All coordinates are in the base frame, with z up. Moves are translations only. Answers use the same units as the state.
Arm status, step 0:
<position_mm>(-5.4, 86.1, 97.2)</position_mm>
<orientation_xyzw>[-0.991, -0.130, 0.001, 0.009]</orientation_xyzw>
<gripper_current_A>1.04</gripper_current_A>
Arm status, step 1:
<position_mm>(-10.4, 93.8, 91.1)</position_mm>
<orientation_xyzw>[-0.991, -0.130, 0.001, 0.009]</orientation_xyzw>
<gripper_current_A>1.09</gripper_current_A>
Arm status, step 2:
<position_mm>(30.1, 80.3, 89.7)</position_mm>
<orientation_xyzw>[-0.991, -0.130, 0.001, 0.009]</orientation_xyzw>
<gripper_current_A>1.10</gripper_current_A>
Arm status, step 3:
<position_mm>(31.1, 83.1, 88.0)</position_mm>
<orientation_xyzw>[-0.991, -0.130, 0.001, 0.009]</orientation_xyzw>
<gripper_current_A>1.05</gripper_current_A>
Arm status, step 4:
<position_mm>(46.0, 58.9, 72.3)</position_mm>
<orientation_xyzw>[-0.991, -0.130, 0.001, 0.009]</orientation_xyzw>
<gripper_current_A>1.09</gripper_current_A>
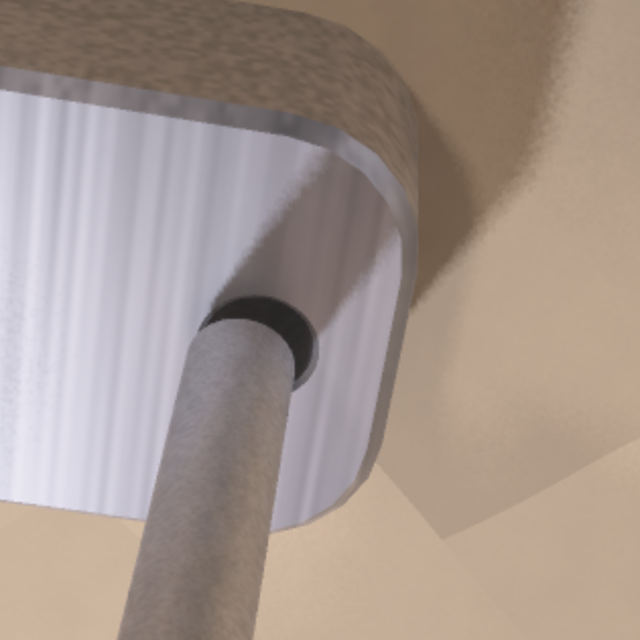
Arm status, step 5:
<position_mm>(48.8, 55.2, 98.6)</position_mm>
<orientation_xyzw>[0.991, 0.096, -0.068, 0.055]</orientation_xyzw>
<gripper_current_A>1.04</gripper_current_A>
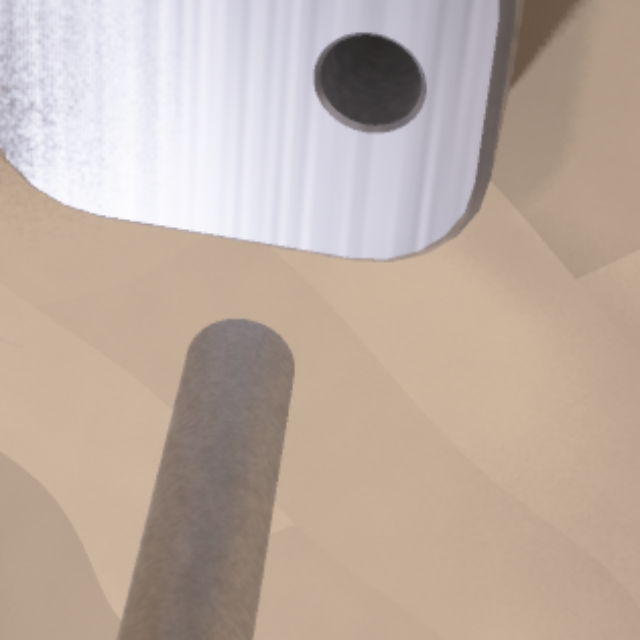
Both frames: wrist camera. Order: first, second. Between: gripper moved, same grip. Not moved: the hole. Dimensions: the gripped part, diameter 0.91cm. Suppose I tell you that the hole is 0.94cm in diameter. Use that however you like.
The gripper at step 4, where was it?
(46.0, 58.9, 72.3)
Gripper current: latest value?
1.04 A
